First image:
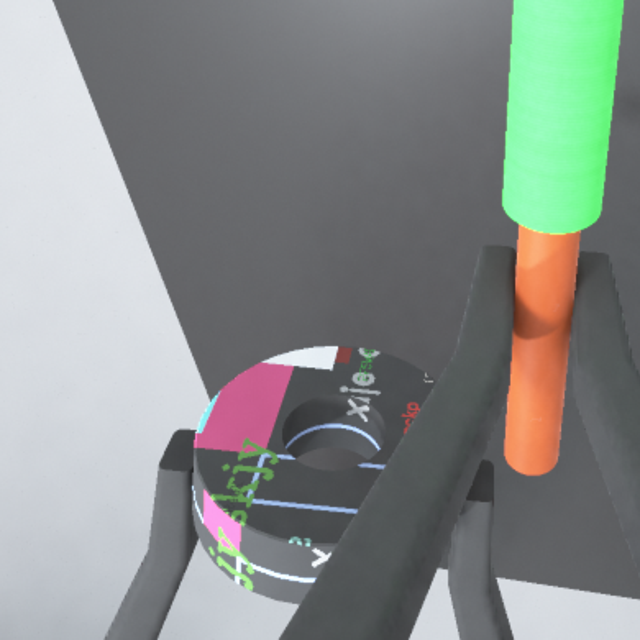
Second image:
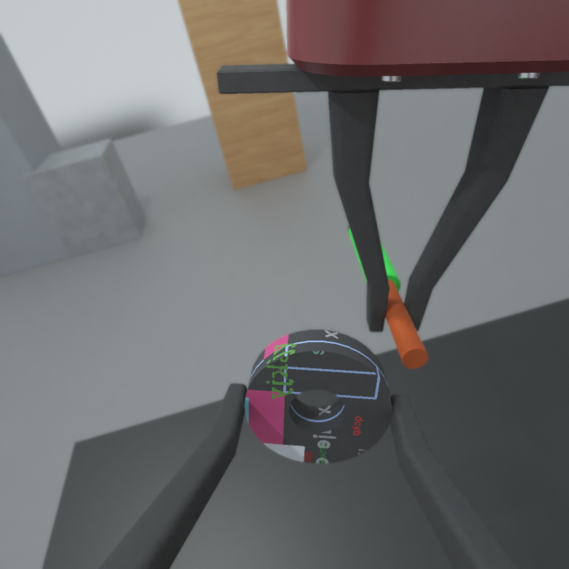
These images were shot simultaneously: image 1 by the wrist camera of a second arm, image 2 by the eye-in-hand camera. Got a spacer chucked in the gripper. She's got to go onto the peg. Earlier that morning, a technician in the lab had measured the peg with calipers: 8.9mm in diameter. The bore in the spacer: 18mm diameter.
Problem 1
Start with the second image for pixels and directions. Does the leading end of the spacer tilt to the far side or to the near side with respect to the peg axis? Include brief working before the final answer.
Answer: Leading end at (317, 386)
10 mm back along its center line: (317, 407)
If it were straight, that would be at (319, 409)
The difference has a component of 2.3 px to the near side
At about 2.21 px/mm, that's 2.3 / 2.21 = 1.0 mm
Its back end leans asin(1.0 / 10) = 6° that way, so its leading end points to the far side
So: Far side
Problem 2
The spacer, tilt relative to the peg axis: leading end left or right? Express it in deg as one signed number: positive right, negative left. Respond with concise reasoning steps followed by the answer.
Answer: Leading end at (317, 386)
10 mm back along its center line: (317, 407)
If it were straight, that would be at (319, 409)
The difference has a component of 1.6 px left
At about 3.07 px/mm, that's 1.6 / 3.07 = 0.5 mm
Its back end leans asin(0.5 / 10) = 3° that way, so its leading end points right
So: 3
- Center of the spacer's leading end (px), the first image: (334, 430)
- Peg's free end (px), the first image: (531, 452)
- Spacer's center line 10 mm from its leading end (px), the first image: (330, 475)
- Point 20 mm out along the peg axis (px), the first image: (524, 538)
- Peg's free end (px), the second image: (415, 358)
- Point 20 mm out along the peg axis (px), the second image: (433, 402)
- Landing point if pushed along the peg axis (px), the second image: (316, 375)
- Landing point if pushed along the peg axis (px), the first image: (333, 406)
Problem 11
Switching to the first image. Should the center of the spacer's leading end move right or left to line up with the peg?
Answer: Right
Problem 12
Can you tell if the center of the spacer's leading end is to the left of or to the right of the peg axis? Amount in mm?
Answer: Left, 33.5 mm
